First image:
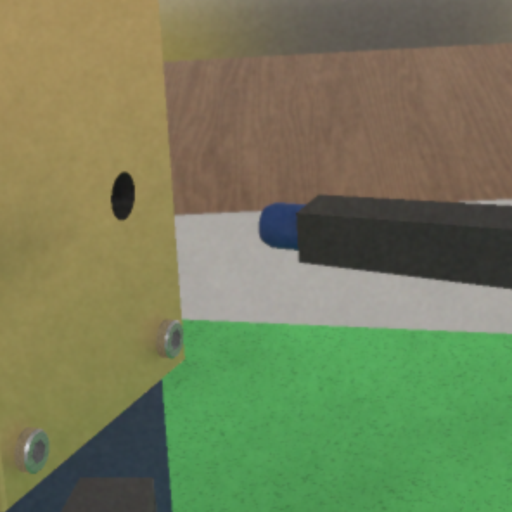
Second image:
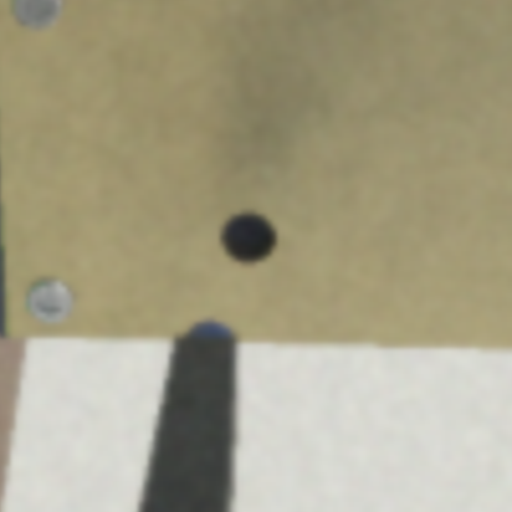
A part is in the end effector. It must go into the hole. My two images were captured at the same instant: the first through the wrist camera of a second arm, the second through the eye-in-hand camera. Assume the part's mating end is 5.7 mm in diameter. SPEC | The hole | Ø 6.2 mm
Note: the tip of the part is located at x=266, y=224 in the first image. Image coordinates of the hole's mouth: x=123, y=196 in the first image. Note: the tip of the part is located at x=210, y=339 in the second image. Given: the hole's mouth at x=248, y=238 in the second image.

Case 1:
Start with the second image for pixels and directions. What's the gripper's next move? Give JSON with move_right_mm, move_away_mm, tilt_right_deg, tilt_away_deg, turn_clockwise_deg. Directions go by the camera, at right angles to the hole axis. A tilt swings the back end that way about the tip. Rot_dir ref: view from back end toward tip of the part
{"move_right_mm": 2.9, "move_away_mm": -3.6, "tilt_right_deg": 0, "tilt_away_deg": 0, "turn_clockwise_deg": 0}
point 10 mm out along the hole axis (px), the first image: x=194, y=202
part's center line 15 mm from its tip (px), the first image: x=381, y=234
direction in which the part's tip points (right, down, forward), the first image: [-0.90, -0.10, 0.43]
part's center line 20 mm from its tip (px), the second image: x=197, y=441
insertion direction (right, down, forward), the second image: [0.05, -0.45, 0.89]
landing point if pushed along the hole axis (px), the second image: x=219, y=264
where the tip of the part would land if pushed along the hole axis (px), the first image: x=137, y=212
